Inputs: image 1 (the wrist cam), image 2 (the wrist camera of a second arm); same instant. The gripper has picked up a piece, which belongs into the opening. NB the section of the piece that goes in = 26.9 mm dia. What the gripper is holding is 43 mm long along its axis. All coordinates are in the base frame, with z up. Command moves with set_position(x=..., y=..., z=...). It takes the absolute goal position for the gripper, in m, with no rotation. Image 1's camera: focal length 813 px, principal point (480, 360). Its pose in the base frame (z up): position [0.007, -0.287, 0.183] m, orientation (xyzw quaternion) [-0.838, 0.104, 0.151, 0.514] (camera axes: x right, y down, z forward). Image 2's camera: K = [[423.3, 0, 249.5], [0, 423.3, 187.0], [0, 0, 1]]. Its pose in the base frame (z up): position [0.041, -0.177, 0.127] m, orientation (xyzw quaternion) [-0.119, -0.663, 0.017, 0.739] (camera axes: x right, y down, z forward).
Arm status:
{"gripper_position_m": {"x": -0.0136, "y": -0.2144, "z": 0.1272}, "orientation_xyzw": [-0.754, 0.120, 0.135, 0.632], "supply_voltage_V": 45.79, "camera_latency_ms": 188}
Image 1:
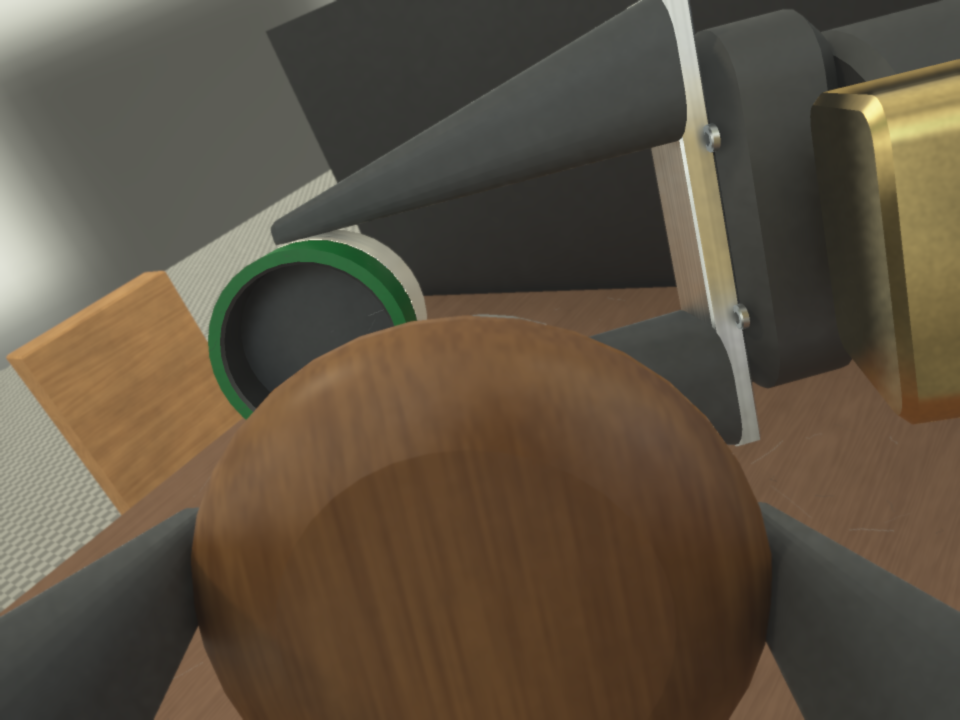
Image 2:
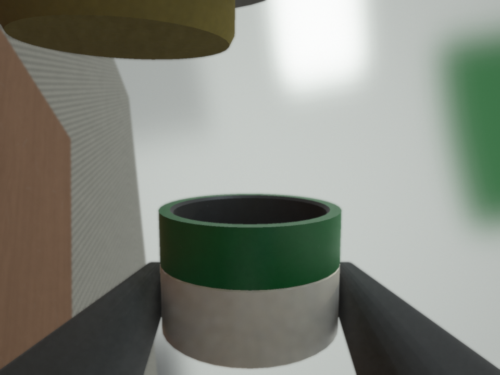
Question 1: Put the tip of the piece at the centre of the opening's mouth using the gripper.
set_position(x=-0.0410, y=-0.1857, z=0.1409)

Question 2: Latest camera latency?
188 ms

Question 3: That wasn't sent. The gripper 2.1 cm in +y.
set_position(x=-0.0136, y=-0.1934, z=0.1272)
